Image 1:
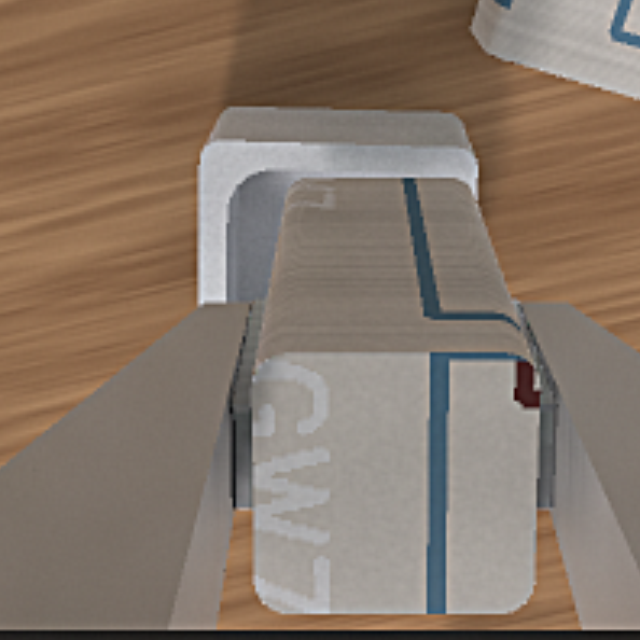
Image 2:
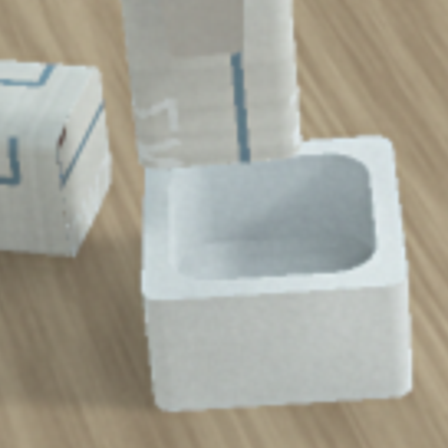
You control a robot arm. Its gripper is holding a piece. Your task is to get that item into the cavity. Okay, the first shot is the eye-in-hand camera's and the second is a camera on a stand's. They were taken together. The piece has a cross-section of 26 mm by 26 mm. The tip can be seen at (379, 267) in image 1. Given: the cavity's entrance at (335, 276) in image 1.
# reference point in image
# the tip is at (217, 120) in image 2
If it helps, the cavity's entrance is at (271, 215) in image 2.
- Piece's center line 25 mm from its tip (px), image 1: (385, 347)
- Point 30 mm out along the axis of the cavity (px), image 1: (331, 366)
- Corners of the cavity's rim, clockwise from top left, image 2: (169, 164), (367, 150), (379, 269), (168, 283)
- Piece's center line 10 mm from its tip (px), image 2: (212, 68)
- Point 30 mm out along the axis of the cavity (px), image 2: (258, 59)
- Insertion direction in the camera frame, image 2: [0.09, 0.84, 0.54]
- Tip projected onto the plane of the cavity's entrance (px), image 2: (224, 196)
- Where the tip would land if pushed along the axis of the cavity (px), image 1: (377, 230)
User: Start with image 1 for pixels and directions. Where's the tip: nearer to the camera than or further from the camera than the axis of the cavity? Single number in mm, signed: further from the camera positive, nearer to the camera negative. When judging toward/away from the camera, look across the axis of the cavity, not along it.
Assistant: -7.3
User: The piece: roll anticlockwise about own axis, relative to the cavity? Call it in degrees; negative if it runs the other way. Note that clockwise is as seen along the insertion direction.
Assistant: +2
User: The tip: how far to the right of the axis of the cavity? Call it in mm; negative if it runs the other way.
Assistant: +6.4
